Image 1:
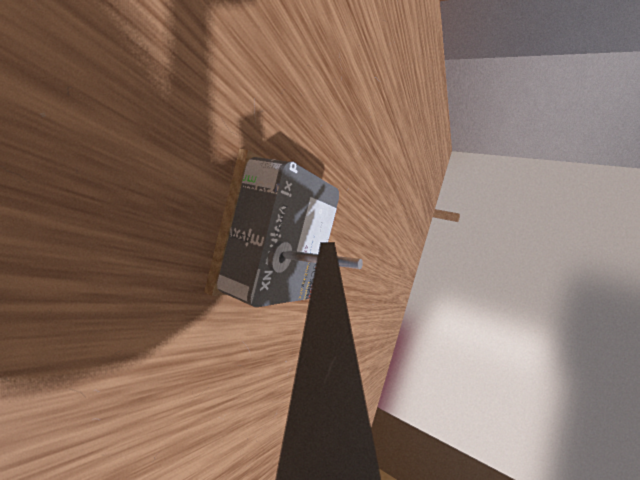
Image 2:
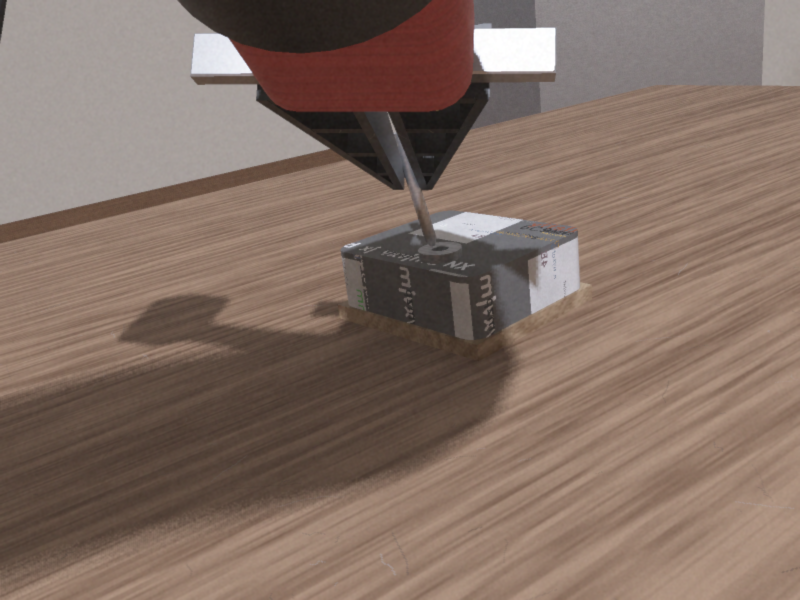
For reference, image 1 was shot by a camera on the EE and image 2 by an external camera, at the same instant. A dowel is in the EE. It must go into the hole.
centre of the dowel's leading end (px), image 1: (284, 254)
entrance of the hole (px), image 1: (282, 257)
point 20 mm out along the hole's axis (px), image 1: (314, 268)
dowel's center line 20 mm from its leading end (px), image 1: (315, 258)
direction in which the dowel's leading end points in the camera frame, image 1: [-0.82, -0.07, 0.56]
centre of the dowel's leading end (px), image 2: (432, 245)
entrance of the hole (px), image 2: (439, 248)
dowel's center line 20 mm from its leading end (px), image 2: (417, 195)
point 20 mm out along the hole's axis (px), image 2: (434, 197)
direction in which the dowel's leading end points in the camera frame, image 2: [0.30, 0.91, 0.30]
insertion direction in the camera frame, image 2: [0.12, 0.93, 0.34]
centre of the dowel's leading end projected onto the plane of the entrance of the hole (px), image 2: (433, 248)
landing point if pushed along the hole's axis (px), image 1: (282, 253)

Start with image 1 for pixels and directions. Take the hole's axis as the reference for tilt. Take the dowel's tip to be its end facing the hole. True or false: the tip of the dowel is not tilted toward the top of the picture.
True

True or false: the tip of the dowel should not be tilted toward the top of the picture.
False

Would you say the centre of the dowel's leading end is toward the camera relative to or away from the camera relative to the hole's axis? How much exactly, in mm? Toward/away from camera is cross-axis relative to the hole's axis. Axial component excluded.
1.8 mm toward

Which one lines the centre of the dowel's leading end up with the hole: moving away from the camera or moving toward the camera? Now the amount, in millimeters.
1.8 mm away

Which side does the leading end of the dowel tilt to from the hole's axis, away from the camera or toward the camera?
away

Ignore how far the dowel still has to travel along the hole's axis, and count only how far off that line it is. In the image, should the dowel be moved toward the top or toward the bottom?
Bottom

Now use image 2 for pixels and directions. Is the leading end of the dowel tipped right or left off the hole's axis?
right

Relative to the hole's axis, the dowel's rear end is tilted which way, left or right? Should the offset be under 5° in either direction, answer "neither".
left
